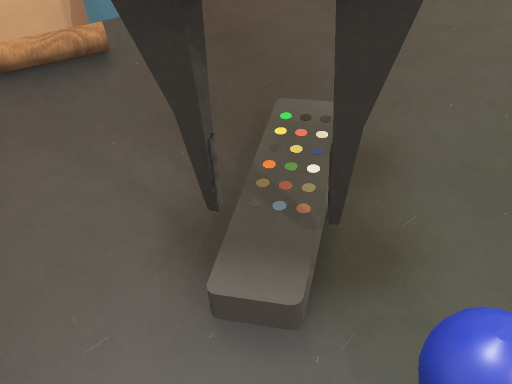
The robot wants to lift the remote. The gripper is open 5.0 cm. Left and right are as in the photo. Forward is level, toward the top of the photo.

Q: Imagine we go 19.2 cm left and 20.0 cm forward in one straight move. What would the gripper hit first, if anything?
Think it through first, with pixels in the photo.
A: Path of the gripper's tip: (273, 213) to (3, 38)
Height above the table: 2.9 cm to 2.9 cm
Nothing is in the way.
Answer: Nothing
